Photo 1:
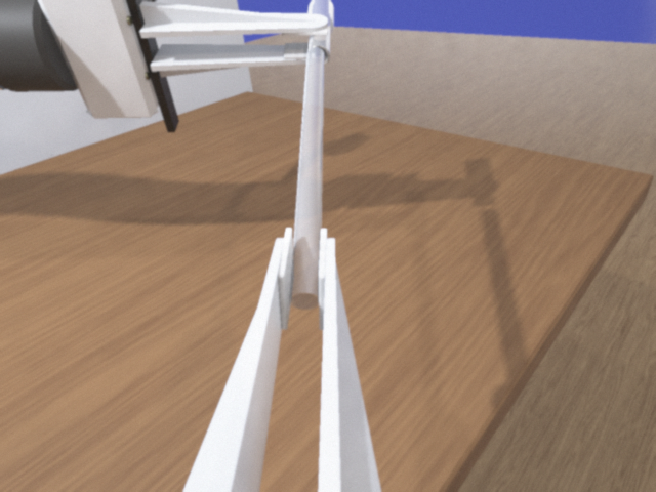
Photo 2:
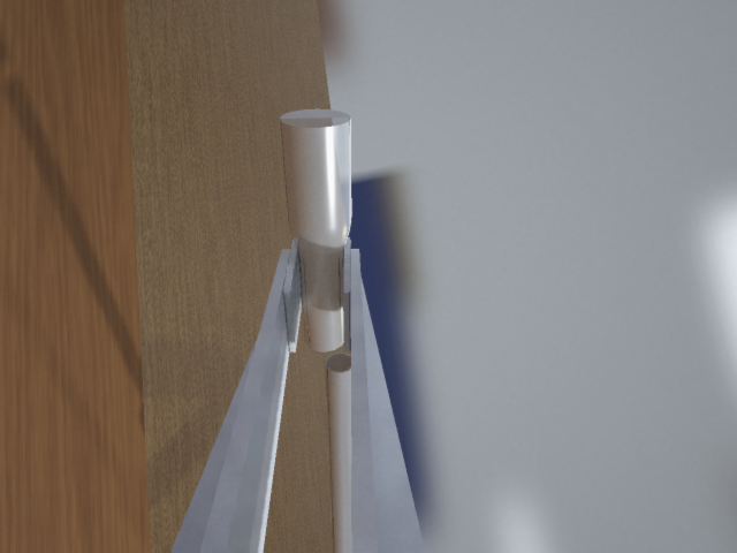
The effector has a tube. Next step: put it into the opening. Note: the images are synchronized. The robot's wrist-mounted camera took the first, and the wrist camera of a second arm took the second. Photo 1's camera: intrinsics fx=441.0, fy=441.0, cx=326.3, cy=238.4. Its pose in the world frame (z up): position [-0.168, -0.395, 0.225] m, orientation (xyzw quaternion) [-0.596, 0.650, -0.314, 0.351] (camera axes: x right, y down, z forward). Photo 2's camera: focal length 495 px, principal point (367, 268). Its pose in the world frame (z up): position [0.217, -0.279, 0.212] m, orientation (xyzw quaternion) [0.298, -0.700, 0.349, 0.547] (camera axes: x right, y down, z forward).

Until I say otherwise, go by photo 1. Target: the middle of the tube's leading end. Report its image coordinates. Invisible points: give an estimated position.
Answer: (315, 55)
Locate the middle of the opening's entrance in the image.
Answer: (318, 56)
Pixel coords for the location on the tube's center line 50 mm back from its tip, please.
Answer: (313, 102)
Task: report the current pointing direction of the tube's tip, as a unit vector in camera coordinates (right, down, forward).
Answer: [0.00, -0.74, 0.67]
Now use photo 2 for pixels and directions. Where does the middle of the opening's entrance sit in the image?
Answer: (325, 339)
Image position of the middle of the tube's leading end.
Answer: (339, 362)
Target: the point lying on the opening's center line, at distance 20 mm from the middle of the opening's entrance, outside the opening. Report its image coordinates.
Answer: (327, 383)
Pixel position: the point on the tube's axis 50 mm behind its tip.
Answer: (341, 459)
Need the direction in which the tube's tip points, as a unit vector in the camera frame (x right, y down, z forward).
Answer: [0.02, -0.85, -0.53]
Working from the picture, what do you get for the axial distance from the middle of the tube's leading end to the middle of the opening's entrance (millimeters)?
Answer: 9 mm
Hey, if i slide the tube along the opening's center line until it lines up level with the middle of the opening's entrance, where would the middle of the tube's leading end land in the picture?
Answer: (339, 342)
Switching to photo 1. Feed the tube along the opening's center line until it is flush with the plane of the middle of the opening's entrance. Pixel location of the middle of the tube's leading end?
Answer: (316, 48)
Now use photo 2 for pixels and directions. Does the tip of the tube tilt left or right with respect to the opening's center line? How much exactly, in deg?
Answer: 0°
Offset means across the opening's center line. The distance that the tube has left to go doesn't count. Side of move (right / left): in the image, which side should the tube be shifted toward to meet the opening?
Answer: Left
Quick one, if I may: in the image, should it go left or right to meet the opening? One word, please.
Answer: left
